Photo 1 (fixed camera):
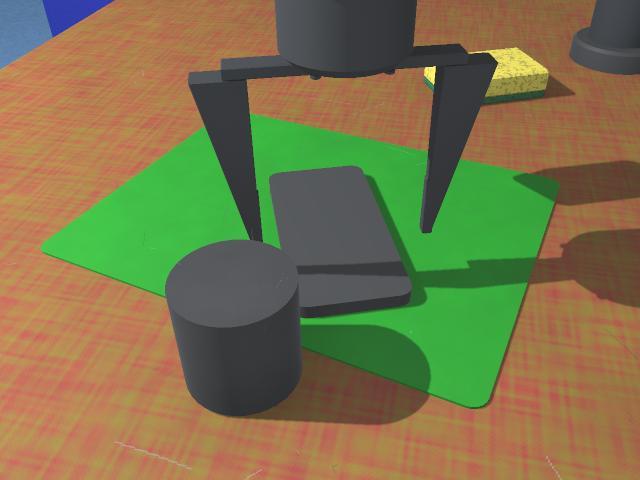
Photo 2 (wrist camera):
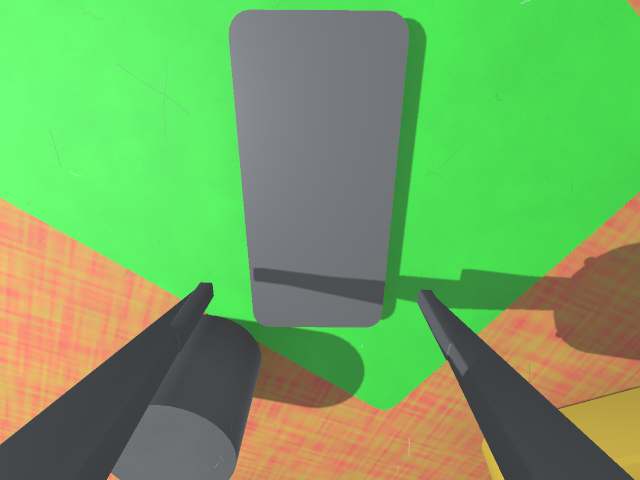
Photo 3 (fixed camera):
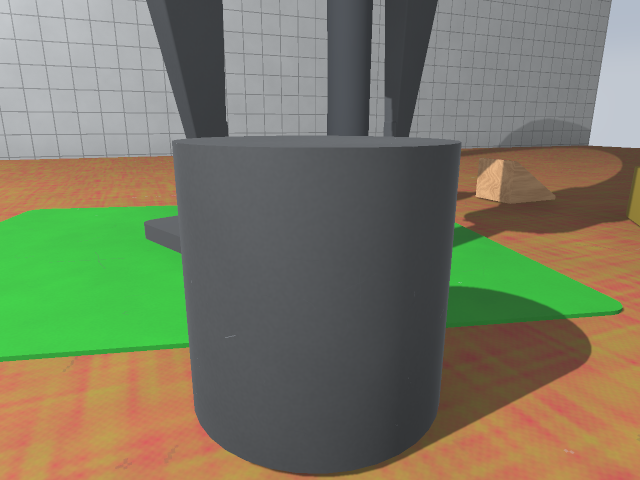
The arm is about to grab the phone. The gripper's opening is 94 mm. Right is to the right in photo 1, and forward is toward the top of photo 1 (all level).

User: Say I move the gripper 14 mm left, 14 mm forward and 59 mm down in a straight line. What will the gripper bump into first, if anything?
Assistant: The table
